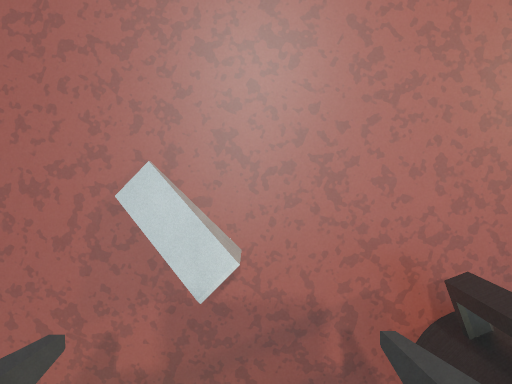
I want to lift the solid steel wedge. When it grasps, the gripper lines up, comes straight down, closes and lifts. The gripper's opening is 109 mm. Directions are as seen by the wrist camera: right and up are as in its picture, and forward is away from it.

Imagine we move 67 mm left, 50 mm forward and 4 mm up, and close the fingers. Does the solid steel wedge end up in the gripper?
No

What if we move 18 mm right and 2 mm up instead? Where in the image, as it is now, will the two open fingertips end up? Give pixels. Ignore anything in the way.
(117, 335) and (432, 332)
